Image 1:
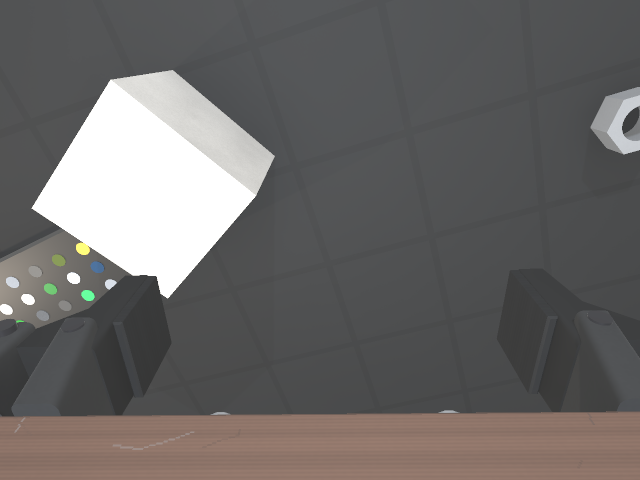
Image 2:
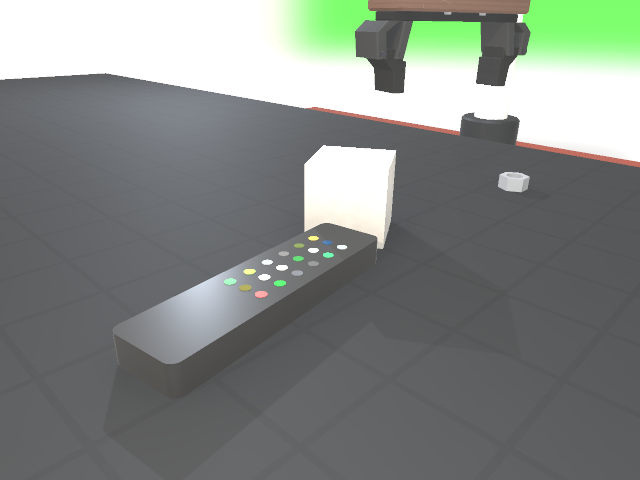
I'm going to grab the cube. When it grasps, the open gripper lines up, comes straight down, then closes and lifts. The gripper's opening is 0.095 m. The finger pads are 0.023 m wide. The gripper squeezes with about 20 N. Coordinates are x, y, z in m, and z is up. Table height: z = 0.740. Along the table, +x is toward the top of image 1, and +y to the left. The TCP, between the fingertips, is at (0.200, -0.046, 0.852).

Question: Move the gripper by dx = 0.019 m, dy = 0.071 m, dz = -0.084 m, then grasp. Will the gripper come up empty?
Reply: No

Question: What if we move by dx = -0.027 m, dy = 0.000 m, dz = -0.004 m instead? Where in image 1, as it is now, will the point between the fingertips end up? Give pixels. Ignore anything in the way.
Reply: (330, 371)

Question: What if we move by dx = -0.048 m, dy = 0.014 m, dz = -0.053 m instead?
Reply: (298, 327)

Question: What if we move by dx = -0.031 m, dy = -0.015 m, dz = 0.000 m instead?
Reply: (379, 390)

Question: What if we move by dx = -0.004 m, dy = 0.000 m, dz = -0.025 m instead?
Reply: (331, 276)

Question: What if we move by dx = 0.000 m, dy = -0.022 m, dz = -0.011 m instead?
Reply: (404, 287)

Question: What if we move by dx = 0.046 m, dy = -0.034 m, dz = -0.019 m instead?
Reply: (454, 130)

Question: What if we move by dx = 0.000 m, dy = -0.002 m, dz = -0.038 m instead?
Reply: (337, 247)
